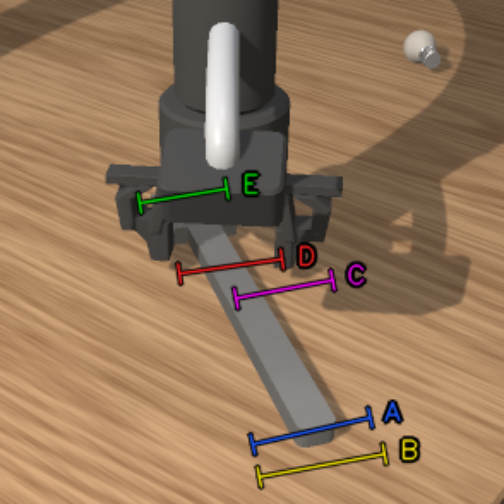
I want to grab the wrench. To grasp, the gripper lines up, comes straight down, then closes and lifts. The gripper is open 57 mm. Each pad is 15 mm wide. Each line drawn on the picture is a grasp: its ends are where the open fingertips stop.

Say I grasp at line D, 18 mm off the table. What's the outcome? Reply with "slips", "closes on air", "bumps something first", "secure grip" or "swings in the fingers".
closes on air
